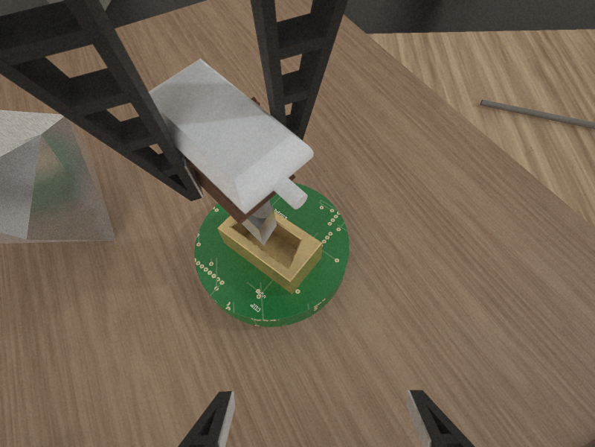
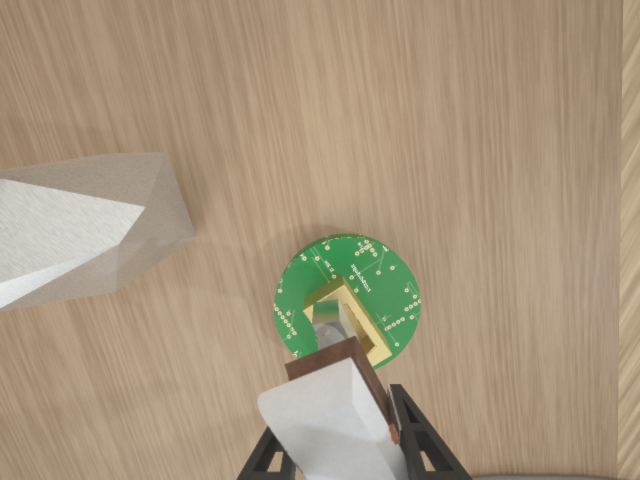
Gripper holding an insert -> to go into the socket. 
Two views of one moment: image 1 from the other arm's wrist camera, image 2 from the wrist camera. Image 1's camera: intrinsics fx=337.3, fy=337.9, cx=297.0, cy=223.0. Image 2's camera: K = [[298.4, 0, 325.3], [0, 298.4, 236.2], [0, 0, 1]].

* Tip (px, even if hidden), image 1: [251, 217]
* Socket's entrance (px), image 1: [268, 234]
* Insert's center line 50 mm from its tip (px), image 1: [225, 141]
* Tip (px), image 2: [338, 322]
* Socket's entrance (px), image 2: [348, 333]
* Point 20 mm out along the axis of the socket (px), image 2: [353, 360]
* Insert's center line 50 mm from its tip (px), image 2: [345, 431]
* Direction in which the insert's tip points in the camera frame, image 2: [0.00, -0.29, 0.96]
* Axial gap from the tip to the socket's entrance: 5 mm
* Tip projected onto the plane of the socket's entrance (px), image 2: [337, 317]
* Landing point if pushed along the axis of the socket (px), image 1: [252, 223]

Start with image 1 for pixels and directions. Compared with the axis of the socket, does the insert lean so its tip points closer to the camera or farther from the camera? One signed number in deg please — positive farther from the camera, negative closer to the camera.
6

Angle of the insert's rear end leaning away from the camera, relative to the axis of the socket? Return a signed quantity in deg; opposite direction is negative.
-6

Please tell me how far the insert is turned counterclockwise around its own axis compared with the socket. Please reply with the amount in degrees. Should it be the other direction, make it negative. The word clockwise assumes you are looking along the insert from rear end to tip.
-8

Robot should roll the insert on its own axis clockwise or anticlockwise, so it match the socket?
anticlockwise

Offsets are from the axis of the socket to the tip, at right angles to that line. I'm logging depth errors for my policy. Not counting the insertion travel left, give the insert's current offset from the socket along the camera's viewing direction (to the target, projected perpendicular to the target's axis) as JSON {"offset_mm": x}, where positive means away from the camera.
{"offset_mm": 8}

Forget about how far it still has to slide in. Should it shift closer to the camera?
Yes

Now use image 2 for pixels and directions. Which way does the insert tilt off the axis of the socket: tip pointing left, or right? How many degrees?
Right, 2°

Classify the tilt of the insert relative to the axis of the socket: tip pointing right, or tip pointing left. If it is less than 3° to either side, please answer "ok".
ok
